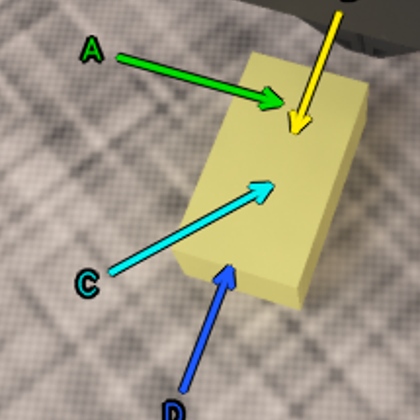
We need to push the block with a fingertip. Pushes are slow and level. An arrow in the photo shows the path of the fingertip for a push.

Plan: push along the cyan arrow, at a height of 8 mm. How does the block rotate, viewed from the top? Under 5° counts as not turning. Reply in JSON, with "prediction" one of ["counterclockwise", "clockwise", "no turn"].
{"prediction": "counterclockwise"}
